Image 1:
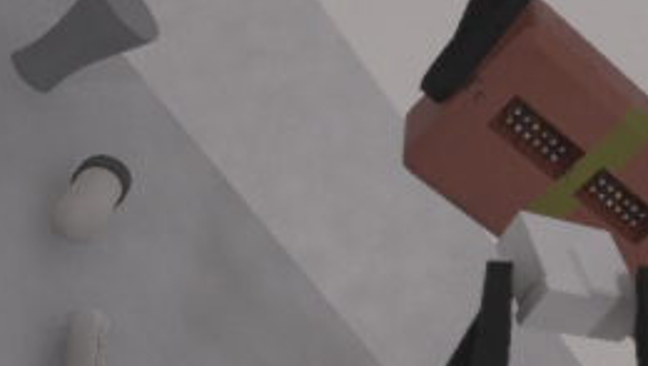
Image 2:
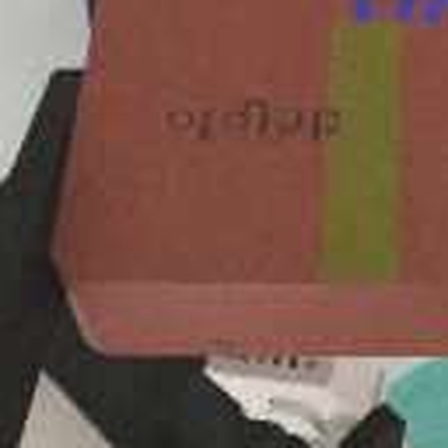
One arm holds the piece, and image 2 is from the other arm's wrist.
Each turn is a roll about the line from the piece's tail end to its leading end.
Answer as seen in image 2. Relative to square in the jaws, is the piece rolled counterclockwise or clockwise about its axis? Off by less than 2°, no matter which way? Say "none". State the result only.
Counterclockwise
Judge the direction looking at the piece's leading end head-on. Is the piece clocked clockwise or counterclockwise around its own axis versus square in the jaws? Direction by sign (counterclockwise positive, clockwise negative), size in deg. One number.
32
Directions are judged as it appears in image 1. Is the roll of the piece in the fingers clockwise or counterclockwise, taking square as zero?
Clockwise
